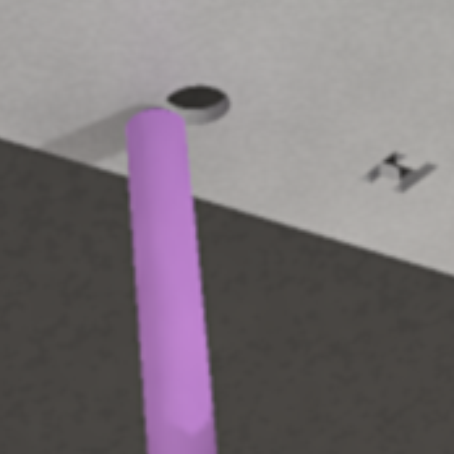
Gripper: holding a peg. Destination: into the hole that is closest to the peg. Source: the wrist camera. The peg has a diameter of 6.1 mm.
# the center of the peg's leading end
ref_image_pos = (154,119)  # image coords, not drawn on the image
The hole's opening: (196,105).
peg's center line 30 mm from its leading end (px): (176,381)
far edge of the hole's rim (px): (197,125)
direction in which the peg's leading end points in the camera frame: [-0.04, -0.87, 0.50]
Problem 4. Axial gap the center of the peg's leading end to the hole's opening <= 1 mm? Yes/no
yes
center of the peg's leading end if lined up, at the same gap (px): (196,107)
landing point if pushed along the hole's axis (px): (154,117)
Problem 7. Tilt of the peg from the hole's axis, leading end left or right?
left
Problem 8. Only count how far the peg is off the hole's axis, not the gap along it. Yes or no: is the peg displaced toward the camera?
No
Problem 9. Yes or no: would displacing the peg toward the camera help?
Yes
